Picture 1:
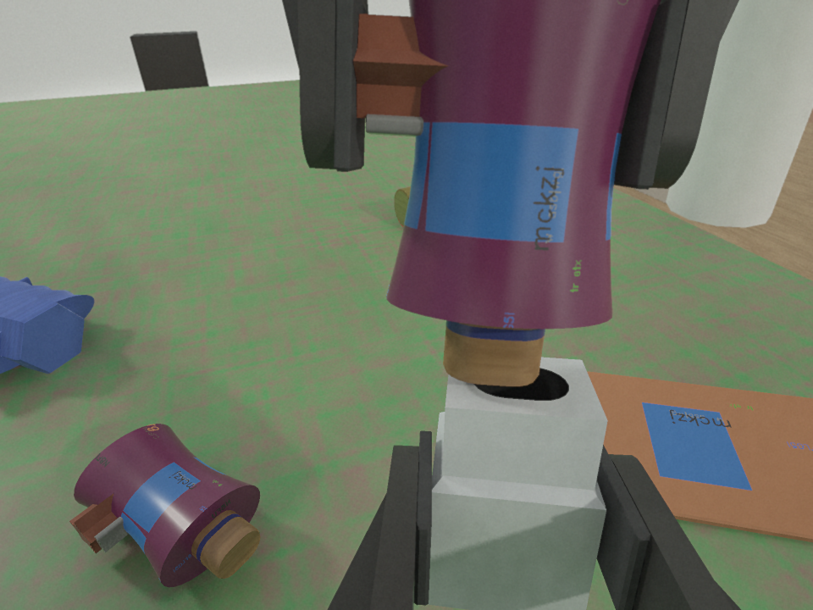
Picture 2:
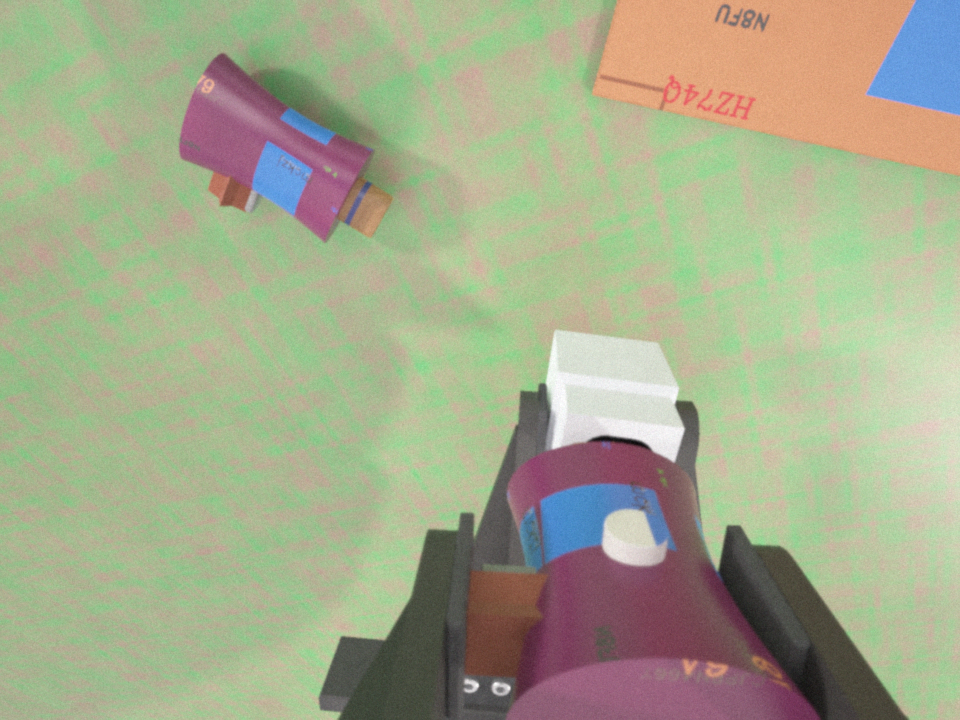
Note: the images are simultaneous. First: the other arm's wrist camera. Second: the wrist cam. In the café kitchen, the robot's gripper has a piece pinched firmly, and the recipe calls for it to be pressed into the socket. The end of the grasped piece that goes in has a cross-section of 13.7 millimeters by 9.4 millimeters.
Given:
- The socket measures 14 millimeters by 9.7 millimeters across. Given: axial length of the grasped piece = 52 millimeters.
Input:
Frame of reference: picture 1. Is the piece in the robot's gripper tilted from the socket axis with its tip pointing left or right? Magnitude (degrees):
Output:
left, 1°

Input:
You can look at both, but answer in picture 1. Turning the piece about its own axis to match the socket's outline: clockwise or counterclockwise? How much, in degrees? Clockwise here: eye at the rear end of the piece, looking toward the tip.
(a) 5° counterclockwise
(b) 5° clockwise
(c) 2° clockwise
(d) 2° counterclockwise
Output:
b

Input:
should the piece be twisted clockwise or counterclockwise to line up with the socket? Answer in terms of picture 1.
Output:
clockwise

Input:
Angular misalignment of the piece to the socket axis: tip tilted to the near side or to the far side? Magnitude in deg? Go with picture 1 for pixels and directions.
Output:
near side, 5°

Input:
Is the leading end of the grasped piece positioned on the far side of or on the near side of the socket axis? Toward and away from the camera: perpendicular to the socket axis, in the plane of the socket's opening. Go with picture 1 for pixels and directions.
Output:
near side

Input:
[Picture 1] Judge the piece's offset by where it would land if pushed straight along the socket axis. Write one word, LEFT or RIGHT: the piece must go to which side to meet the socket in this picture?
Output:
RIGHT

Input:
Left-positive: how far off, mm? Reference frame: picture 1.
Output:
4 mm

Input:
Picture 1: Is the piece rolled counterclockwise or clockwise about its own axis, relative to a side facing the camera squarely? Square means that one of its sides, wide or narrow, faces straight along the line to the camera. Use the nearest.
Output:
counterclockwise
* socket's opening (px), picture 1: (519, 381)
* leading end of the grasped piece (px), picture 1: (489, 371)
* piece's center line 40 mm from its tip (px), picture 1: (523, 69)
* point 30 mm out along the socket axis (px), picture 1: (542, 170)
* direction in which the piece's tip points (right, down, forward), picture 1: [-0.05, 0.96, 0.28]
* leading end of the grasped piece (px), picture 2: (592, 464)
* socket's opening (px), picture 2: (616, 458)
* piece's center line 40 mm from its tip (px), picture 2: (636, 638)
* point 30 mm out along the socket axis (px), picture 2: (642, 584)
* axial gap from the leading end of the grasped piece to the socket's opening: 2 mm
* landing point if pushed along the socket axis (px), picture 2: (591, 458)
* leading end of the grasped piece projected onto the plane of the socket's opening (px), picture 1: (489, 381)
